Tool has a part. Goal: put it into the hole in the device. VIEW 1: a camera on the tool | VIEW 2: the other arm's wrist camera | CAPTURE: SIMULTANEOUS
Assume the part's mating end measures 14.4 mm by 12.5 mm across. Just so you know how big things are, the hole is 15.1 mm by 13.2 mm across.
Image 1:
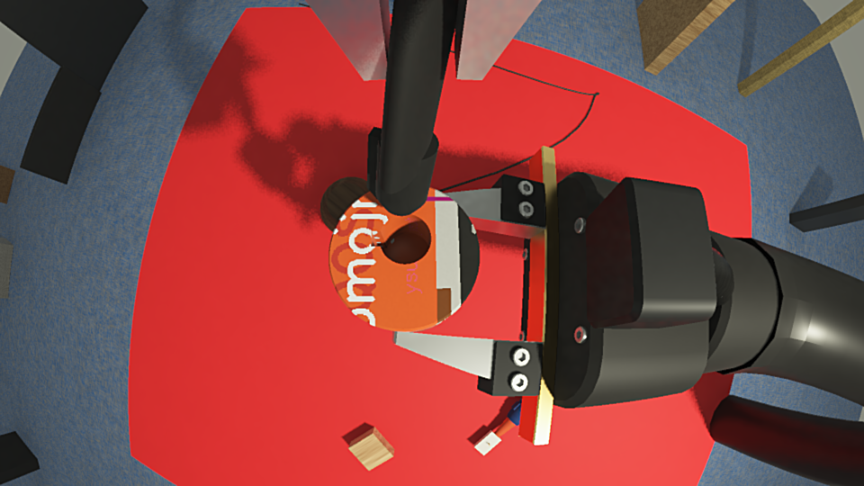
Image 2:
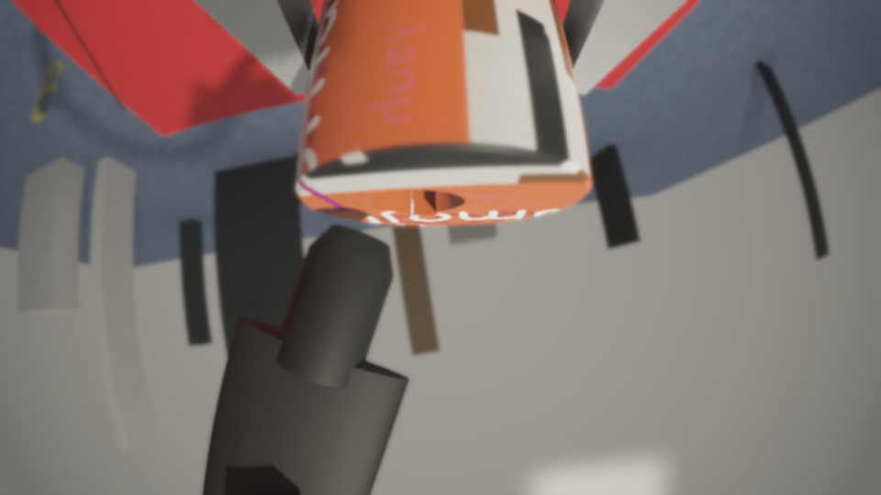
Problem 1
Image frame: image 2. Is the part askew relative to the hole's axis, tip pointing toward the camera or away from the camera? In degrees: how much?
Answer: 3 deg away
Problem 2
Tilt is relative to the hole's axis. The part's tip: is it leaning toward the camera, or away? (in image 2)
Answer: away
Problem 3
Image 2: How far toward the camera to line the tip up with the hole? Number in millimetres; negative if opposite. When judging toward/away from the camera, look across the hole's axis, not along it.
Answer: 3
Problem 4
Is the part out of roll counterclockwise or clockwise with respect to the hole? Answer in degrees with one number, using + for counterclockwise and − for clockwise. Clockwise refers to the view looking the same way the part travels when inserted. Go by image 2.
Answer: -16
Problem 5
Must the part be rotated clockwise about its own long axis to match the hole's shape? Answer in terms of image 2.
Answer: No
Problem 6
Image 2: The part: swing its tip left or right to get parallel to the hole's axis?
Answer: Left
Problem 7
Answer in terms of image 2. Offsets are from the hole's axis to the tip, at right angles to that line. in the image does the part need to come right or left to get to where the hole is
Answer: right
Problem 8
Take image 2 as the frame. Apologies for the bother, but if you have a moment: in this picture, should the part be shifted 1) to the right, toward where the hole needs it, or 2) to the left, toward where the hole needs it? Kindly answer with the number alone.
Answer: 1
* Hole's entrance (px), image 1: (405, 238)
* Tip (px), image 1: (400, 202)
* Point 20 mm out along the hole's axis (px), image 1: (399, 209)
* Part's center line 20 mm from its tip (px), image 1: (409, 138)
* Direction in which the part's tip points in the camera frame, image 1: [-0.15, 0.55, 0.82]
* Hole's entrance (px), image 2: (416, 203)
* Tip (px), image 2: (360, 236)
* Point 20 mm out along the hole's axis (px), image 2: (418, 354)
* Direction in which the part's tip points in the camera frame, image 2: [0.31, -0.93, 0.20]
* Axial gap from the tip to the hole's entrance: 4 mm
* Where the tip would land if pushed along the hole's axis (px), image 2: (360, 207)
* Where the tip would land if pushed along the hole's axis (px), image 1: (401, 208)
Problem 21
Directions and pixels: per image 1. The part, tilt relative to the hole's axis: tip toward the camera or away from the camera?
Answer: Toward
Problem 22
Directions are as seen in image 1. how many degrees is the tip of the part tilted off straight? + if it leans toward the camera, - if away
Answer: +17°
